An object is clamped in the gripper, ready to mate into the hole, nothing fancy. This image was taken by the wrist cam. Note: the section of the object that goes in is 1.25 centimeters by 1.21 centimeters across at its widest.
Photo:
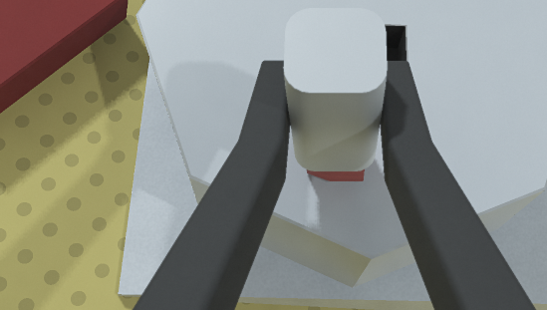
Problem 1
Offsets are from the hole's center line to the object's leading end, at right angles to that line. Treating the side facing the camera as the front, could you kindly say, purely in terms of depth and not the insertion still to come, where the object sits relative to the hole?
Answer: In front of it
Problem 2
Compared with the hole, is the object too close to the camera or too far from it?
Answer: Too close
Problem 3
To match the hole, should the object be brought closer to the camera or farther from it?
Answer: Farther
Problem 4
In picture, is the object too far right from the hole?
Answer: No
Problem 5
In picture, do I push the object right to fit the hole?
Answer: Yes
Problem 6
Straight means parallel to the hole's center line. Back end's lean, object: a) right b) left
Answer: b
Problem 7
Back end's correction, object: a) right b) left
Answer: a
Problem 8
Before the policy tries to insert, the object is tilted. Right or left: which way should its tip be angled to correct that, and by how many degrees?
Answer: Left, 5 degrees
